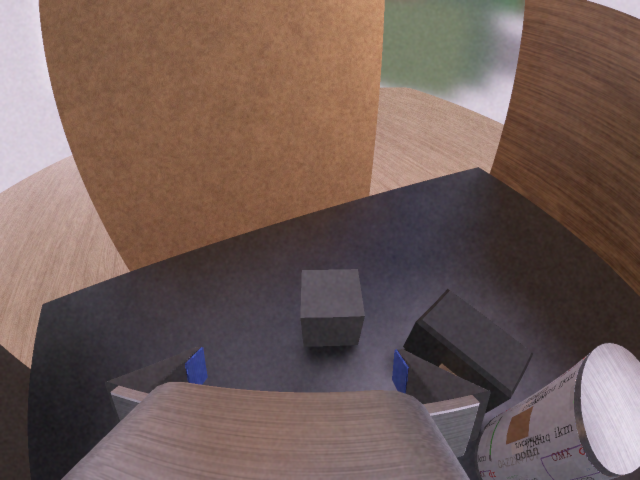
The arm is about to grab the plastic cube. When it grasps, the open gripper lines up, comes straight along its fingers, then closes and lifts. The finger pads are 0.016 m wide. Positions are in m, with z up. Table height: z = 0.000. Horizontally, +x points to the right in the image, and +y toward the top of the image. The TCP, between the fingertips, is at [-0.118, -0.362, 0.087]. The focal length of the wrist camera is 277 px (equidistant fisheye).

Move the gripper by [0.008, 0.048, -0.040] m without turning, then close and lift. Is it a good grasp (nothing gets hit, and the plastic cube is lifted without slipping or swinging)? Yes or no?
No

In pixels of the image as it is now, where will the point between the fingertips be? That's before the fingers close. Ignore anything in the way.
[315, 324]

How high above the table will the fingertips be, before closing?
0.047 m

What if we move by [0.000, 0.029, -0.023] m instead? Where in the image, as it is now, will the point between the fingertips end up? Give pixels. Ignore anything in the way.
[302, 336]

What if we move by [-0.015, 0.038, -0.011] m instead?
[274, 312]

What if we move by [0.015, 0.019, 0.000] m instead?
[328, 333]

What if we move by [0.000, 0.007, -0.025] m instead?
[300, 373]
